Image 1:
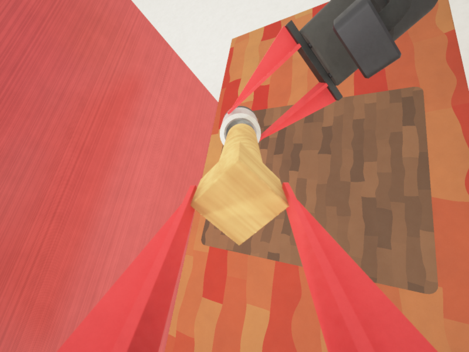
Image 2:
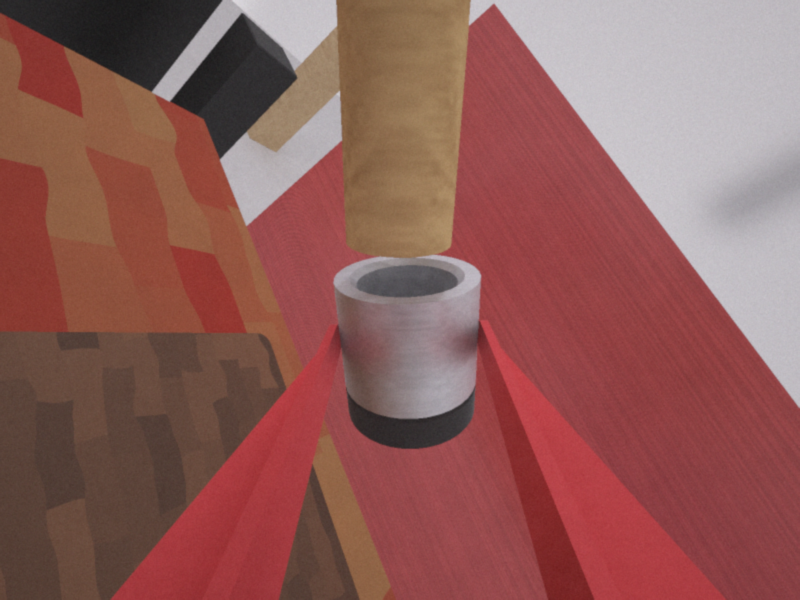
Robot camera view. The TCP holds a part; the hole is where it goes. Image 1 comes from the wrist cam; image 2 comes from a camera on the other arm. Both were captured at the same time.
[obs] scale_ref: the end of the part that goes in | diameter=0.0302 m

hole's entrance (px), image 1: [240, 134]
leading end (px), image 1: [241, 138]
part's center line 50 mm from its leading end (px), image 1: [241, 152]
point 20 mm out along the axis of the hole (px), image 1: [240, 139]
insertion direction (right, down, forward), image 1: [0.02, -0.45, 0.89]
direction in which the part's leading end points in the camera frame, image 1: [0.04, -0.39, 0.92]
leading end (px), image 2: [398, 241]
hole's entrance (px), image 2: [406, 274]
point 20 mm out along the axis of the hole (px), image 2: [404, 207]
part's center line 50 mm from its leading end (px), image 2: [402, 32]
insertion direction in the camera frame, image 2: [0.04, 0.92, 0.40]
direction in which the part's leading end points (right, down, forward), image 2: [-0.02, 0.91, 0.42]
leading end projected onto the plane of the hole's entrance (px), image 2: [400, 275]
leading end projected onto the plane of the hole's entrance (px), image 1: [241, 135]
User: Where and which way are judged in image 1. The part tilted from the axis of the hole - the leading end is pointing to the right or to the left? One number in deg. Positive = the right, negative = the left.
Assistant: 1.1
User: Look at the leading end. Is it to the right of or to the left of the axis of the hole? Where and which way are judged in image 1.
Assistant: right
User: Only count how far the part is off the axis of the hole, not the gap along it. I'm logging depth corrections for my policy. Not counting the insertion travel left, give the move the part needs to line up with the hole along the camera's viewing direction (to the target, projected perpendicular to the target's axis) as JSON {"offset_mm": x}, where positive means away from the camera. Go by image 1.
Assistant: {"offset_mm": -1.5}
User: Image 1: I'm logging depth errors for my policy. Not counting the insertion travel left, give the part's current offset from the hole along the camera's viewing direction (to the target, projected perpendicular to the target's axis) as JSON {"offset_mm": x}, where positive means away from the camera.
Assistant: {"offset_mm": 1.5}
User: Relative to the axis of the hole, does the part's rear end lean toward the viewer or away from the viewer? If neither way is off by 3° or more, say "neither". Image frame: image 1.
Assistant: toward
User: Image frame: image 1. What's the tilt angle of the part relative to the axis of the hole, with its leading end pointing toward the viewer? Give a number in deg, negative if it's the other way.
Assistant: -3.7
